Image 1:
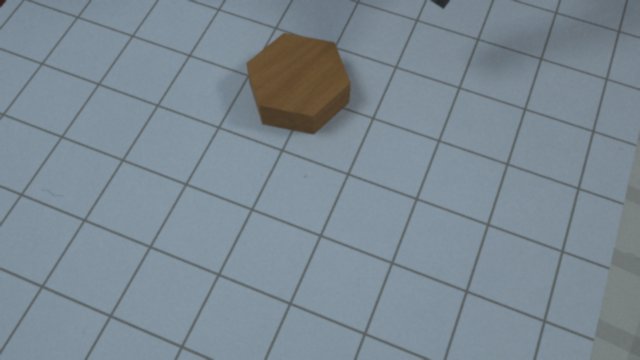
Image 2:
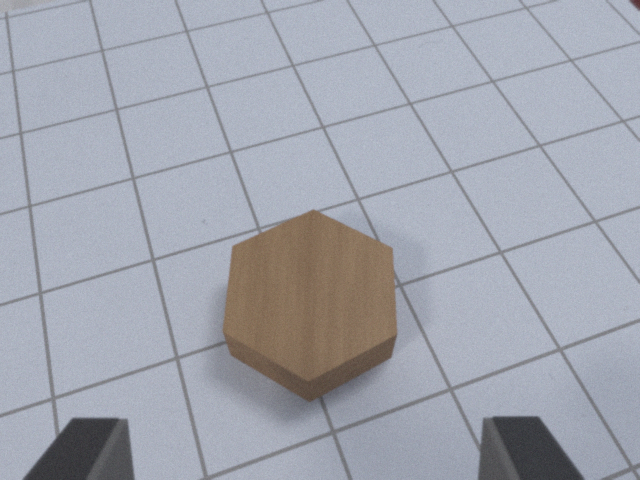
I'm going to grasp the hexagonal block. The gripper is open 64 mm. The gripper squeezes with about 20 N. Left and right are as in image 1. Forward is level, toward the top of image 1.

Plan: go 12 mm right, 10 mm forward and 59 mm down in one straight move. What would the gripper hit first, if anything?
The table
